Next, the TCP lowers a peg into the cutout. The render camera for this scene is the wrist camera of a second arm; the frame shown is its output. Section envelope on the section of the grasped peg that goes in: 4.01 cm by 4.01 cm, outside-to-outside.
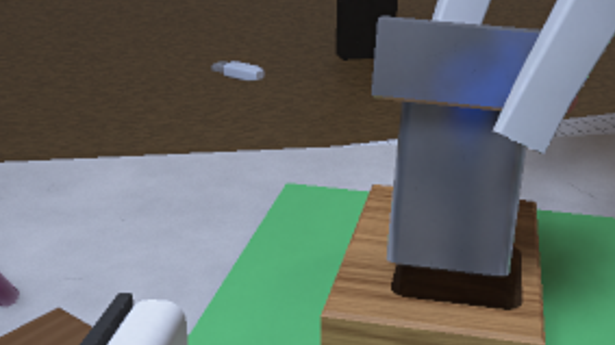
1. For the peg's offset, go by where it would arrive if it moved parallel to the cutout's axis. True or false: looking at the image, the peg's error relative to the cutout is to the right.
False
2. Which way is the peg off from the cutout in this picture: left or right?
left
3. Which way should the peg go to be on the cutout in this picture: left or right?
right
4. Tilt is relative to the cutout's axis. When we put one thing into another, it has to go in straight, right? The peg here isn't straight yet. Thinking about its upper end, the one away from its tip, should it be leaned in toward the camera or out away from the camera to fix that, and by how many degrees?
In toward the camera, 15 degrees.
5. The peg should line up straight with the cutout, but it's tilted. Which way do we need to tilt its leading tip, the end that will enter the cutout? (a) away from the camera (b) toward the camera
a
